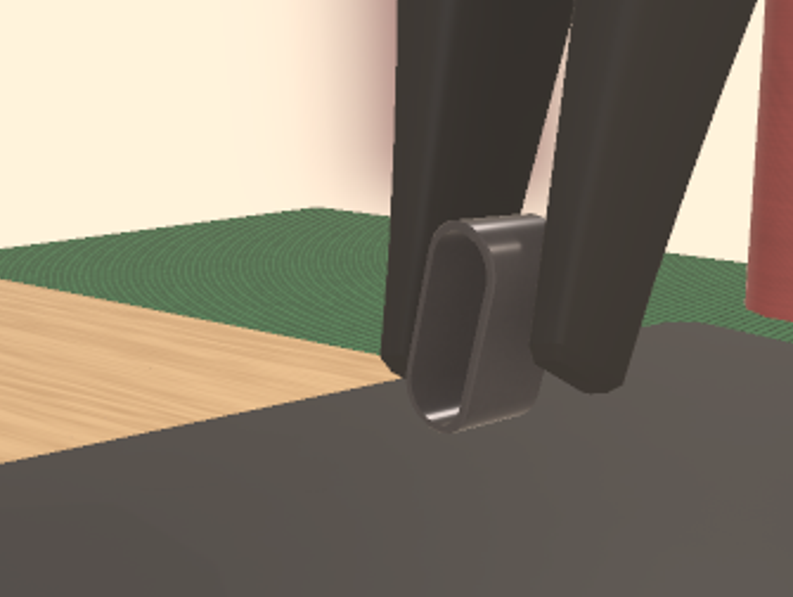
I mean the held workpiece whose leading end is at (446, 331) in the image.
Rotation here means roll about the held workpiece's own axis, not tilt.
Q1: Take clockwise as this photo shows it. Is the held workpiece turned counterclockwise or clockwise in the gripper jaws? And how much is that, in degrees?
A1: clockwise, 30.1°
